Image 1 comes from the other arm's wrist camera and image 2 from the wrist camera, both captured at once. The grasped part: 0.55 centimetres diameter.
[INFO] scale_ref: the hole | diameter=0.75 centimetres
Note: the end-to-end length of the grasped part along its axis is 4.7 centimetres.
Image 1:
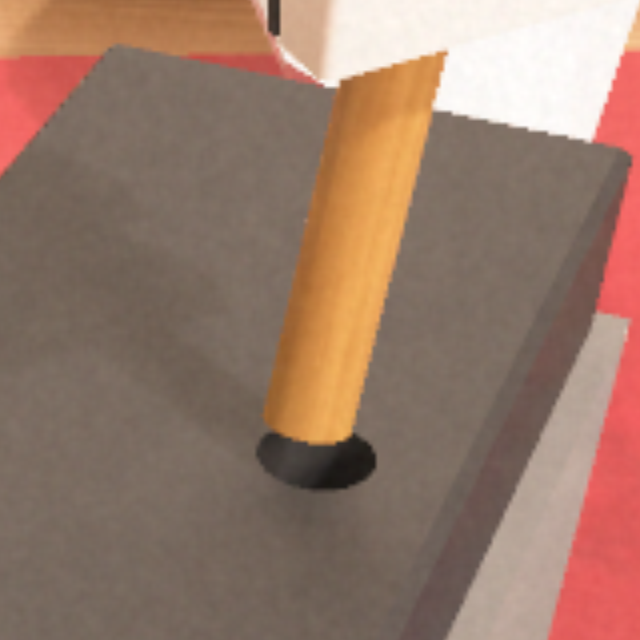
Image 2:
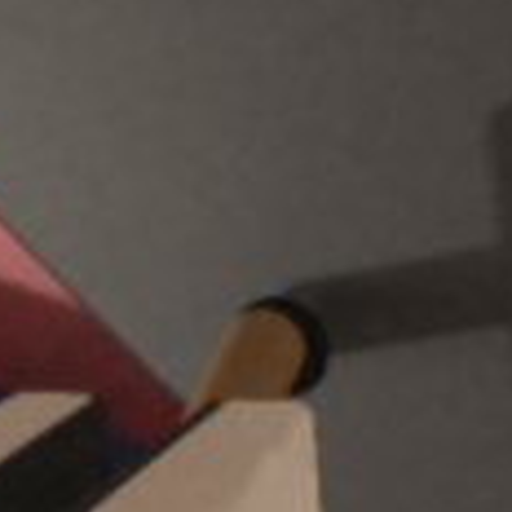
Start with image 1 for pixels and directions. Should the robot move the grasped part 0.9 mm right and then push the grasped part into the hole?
No. Swing the grasped part's rear end 5° left and 9° closer to the camera, pivoting on its tip. Then make that move, and guide it straight in.
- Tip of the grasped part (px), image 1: [306, 423]
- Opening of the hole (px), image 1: [316, 456]
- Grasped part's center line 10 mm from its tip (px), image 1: [345, 263]
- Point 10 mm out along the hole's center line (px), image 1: [339, 309]
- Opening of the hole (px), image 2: [280, 347]
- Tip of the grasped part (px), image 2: [265, 345]
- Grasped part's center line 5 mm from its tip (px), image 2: [247, 382]
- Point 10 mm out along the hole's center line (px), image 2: [228, 400]
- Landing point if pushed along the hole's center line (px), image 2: [278, 332]
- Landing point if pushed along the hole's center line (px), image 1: [301, 459]

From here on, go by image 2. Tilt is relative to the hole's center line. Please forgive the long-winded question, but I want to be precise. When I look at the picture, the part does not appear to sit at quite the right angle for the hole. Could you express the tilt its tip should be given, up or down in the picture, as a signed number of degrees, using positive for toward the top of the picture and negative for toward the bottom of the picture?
-9°
